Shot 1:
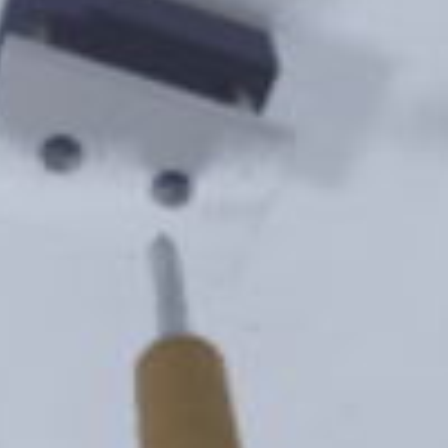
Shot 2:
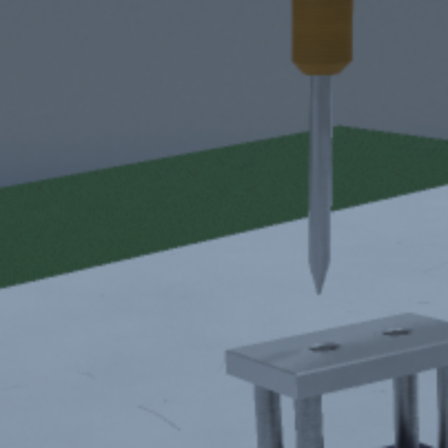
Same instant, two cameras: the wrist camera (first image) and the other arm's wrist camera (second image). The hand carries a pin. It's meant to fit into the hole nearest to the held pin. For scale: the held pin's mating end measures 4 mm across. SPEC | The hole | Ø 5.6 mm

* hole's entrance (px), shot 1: (173, 189)
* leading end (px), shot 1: (161, 233)
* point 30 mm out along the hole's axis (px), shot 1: (182, 295)
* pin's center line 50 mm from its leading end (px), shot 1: (185, 415)
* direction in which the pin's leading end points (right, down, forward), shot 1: [-0.09, -0.38, 0.92]
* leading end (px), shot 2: (318, 294)
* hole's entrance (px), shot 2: (324, 347)
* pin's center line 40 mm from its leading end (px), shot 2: (321, 66)
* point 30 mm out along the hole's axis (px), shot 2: (316, 181)
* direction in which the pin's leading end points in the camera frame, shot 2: [0.02, 0.89, 0.45]
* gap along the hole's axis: 9.3 mm
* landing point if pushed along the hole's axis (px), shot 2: (321, 343)
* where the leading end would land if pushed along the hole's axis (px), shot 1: (159, 203)
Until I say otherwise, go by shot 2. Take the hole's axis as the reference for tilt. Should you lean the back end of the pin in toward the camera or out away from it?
away
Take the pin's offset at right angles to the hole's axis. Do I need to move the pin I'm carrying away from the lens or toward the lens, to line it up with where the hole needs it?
I need to move it toward the lens.
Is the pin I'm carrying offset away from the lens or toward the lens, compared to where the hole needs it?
It's offset away from the lens.
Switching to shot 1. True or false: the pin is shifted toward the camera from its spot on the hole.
False
